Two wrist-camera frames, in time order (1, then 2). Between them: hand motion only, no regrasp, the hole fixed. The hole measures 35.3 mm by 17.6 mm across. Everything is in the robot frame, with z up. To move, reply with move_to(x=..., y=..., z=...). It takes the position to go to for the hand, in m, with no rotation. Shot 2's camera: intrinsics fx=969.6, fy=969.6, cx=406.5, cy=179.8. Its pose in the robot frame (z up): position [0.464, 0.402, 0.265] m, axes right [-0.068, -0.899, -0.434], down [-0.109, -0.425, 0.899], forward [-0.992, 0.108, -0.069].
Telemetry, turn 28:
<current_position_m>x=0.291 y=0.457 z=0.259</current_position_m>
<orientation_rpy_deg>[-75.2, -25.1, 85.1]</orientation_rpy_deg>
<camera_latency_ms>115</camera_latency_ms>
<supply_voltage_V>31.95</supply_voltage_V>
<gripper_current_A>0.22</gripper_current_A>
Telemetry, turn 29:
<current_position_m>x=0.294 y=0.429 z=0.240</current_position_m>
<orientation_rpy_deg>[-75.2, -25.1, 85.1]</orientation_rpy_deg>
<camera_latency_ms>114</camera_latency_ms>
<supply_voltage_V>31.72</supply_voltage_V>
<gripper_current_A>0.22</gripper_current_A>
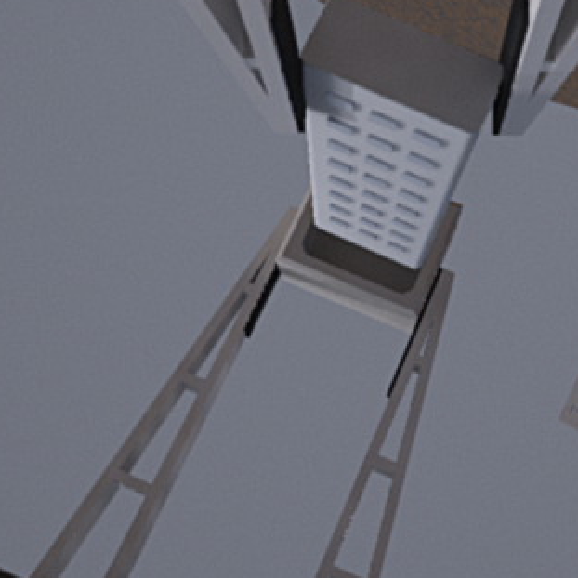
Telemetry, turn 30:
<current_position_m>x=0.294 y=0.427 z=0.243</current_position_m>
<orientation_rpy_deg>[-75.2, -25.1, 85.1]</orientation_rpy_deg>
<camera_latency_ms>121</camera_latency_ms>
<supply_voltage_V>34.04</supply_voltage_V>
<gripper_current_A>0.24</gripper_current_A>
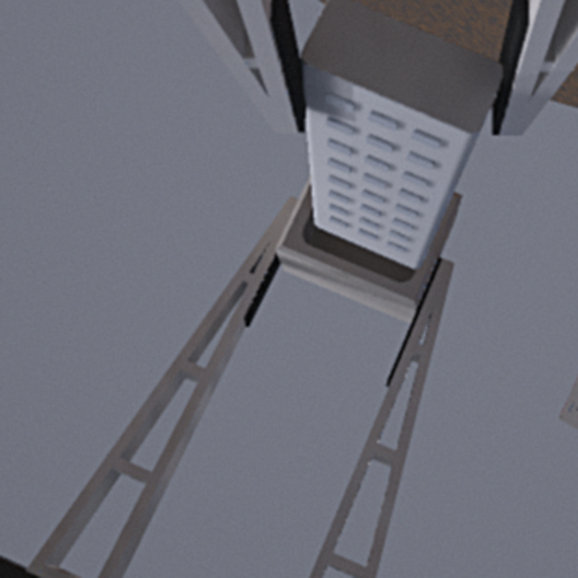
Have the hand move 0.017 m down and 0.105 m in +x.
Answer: move_to(x=0.399, y=0.427, z=0.226)
